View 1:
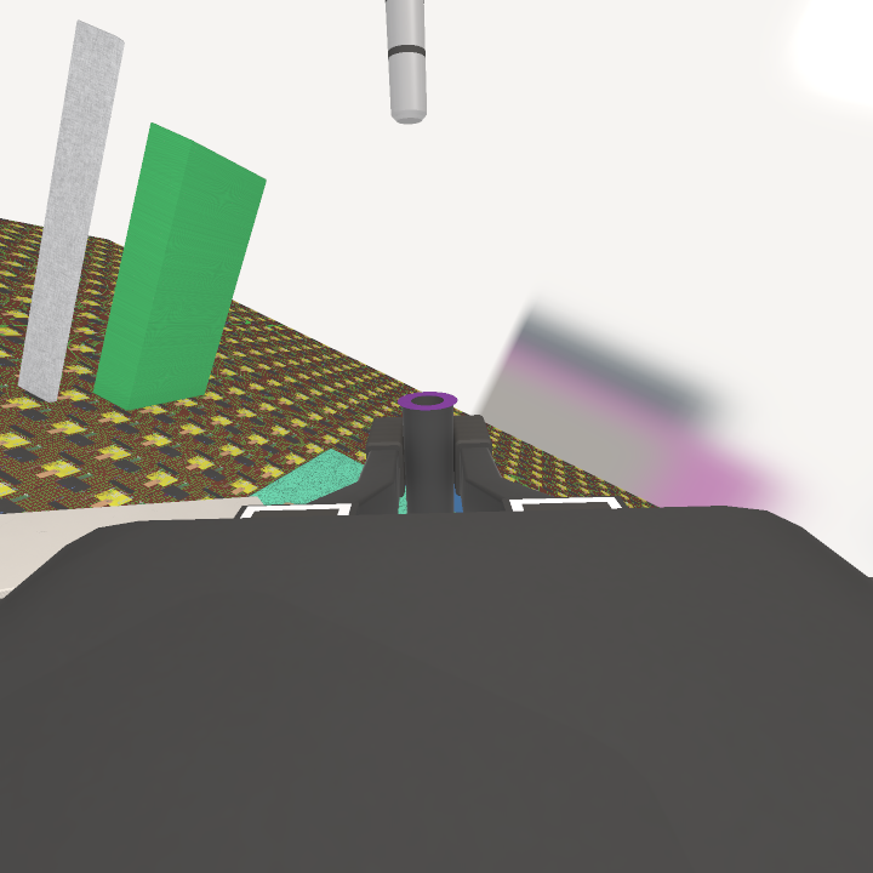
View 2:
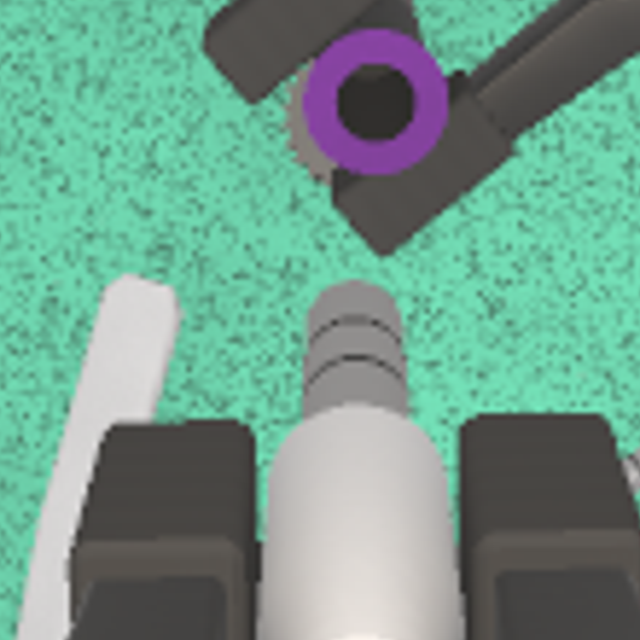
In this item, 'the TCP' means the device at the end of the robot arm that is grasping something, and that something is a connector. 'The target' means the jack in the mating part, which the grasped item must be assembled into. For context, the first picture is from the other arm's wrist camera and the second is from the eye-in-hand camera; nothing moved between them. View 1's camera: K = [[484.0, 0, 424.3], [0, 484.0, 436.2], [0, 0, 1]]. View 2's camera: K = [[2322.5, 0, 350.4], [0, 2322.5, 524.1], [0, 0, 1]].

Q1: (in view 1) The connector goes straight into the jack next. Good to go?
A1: No. Shift the connector 2 mm right and 5 mm toward the camera. Then push it straight in.
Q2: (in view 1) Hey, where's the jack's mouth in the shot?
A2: x=427, y=400
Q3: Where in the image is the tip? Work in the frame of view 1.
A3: x=409, y=121
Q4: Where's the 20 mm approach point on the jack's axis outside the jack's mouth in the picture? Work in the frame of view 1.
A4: x=424, y=300
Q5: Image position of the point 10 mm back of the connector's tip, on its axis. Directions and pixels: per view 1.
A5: x=406, y=52
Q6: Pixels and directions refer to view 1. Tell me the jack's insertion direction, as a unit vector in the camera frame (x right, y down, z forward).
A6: [0.03, 0.93, 0.37]
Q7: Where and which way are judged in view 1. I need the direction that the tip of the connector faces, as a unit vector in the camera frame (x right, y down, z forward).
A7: [0.03, 0.93, 0.35]
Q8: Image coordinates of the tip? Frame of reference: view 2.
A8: x=354, y=322
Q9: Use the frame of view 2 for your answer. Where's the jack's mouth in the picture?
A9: x=376, y=102
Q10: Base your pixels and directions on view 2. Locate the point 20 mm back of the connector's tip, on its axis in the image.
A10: x=356, y=426
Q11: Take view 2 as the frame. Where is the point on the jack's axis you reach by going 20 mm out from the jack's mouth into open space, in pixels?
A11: x=383, y=153
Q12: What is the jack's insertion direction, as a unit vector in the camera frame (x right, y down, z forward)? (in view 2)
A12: [-0.02, -0.36, 0.93]
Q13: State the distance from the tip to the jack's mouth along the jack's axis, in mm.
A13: 50
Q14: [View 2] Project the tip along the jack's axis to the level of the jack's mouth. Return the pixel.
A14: x=343, y=158
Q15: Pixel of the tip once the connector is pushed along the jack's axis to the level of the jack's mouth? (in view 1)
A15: x=418, y=393
